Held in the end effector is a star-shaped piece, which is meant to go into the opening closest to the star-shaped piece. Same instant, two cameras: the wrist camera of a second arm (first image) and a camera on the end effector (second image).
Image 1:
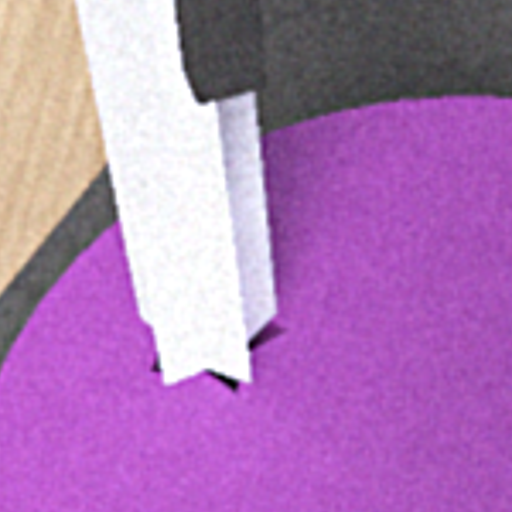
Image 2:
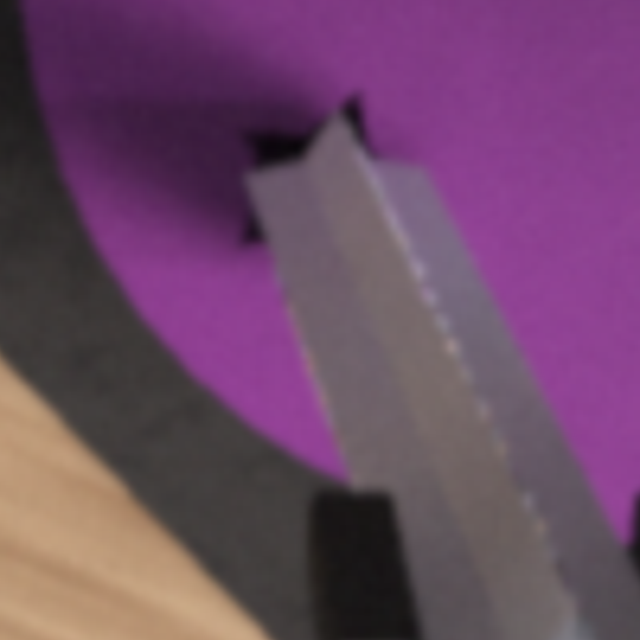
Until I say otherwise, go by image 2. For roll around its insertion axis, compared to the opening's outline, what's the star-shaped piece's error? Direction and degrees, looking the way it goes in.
Counterclockwise 18°

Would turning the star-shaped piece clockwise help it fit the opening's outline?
Yes.

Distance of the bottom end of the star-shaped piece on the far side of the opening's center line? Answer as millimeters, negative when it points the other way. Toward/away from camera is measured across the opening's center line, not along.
1

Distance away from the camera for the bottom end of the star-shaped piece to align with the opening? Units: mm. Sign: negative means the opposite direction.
-1

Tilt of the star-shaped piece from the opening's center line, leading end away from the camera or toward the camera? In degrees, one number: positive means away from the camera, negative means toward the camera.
-2
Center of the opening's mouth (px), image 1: (212, 332)
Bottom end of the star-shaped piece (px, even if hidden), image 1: (208, 336)
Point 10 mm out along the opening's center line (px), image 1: (206, 286)
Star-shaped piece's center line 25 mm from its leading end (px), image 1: (192, 229)
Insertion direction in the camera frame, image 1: [0.01, 0.48, 0.88]
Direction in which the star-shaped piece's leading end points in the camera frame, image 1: [0.00, 0.42, 0.91]
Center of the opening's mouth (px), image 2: (322, 186)
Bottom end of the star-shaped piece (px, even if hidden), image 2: (331, 195)
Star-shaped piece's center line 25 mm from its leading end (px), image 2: (381, 311)
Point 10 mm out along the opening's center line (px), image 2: (333, 228)
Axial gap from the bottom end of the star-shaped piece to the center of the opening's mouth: 1 mm
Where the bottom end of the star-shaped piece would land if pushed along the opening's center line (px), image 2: (330, 193)
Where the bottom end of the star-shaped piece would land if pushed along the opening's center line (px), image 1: (209, 338)
